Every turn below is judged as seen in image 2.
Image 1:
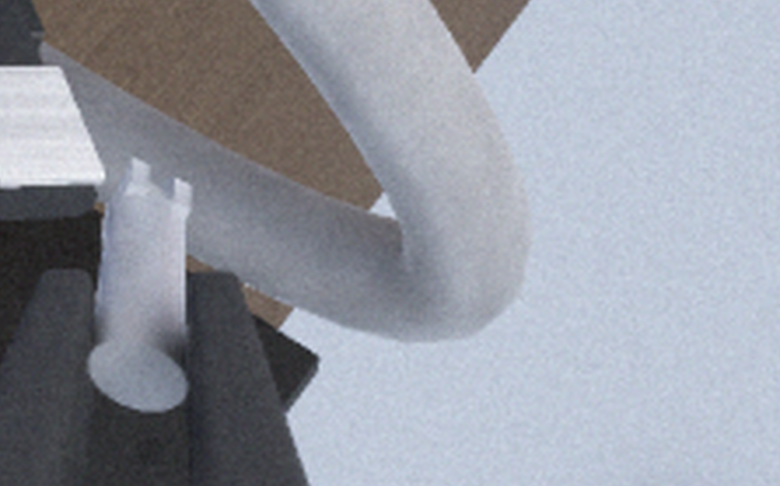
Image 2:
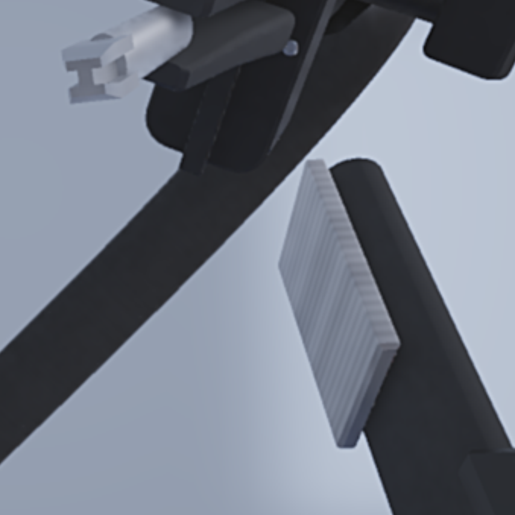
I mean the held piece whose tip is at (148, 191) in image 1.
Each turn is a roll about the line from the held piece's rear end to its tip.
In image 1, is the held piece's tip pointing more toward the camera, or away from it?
Away
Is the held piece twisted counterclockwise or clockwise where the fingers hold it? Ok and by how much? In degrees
26° counterclockwise
